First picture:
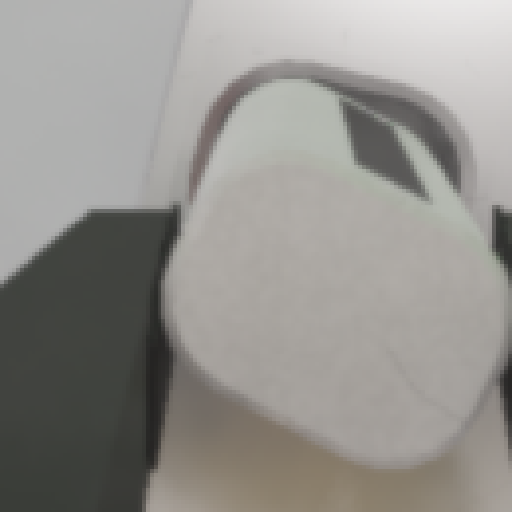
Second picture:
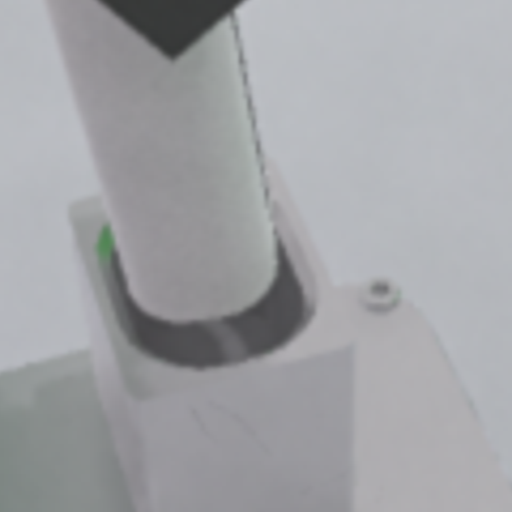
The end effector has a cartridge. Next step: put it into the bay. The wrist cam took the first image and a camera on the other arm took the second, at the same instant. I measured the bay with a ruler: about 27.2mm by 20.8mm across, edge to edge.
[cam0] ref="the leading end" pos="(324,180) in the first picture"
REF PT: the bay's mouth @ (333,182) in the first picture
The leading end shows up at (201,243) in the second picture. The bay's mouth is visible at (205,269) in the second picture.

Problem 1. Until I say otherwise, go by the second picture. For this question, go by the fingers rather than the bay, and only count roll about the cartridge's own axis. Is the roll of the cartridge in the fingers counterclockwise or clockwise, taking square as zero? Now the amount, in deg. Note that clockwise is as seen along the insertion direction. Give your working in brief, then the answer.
Across its leading end, its midline runs from (135,251) to (267,234)
Square in the fingers, that would run from (143,274) to (258,212)
So it's rolled about 27° clockwise
So: clockwise, 27°

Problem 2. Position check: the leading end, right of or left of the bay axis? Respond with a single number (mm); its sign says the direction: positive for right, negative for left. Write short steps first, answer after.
Leading end at (201,243), bay at (205,269)
Gap along the axis ≈ 3.6 mm
Pushed straight in, it lands at (203,263)
Its miss has a component of 1.6 px left
Scale that way ≈ 8.36 px/mm
Offset = 1.6 / 8.36 = 0.2 mm
So: -0.2

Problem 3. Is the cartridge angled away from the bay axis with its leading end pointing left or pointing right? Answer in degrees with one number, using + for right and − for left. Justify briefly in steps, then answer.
Leading end at (201,243)
30 mm back along its center line: (158,62)
If it were straight, that would be at (183,47)
The difference has a component of 26.9 px left
At about 9.5 px/mm, that's 26.9 / 9.5 = 2.8 mm
Its tail end leans asin(2.8 / 30) = 5° that way, so its leading end points right
So: 5

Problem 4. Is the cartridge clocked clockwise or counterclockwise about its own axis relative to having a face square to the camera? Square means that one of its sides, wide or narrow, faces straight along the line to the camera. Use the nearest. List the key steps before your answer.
Across its leading end, its midline runs from (135,251) to (267,234)
Square to the camera, that would run from (136,259) to (266,227)
So it's rolled about 8° clockwise
So: clockwise

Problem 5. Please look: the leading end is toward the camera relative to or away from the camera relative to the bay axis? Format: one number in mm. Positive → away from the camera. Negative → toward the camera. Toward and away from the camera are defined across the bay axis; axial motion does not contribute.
1.0

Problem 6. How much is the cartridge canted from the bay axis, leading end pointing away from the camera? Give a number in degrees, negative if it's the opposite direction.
3

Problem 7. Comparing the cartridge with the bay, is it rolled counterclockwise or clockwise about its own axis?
clockwise

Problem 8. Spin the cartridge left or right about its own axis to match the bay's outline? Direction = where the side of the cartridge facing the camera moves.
right
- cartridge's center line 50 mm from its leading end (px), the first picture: (334,266)
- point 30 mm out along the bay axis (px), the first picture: (335,189)
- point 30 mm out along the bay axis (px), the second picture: (188,79)
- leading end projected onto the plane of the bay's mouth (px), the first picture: (324,180)

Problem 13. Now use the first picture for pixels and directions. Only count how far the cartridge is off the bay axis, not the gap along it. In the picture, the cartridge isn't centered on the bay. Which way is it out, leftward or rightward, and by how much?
Leftward, 1.0 mm

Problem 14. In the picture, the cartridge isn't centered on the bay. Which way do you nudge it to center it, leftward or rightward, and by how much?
Rightward, 1.0 mm
